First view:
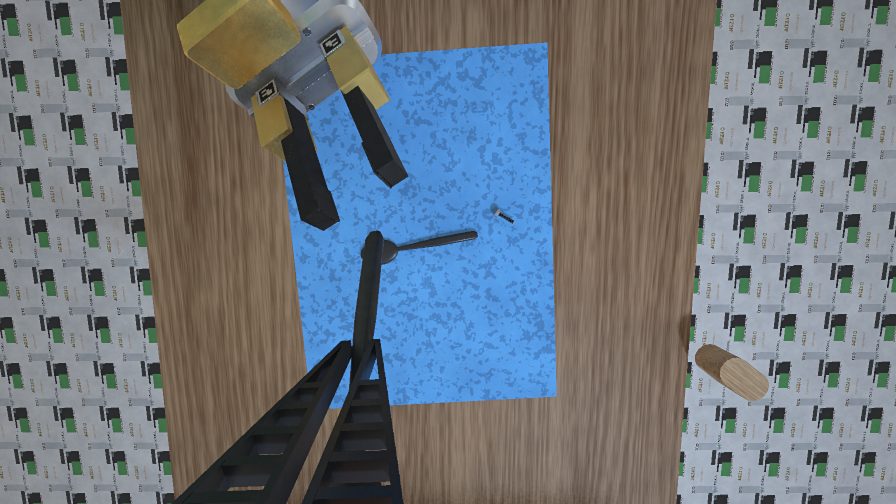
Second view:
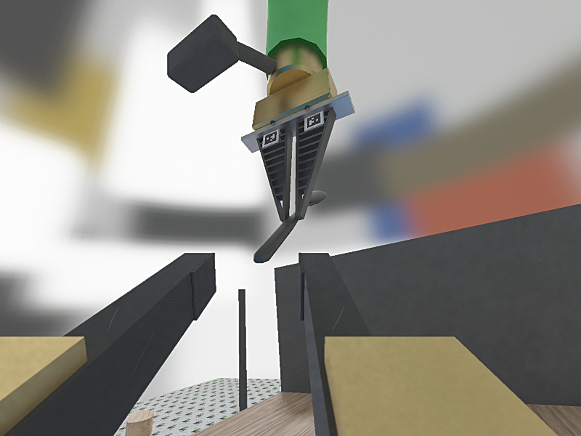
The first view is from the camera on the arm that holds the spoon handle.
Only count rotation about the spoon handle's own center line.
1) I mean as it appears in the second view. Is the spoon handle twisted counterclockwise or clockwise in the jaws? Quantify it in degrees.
10.2° clockwise

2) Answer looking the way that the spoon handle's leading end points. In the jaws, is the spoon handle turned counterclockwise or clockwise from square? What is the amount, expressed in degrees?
10.2° counterclockwise

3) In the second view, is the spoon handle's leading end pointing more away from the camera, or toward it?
toward
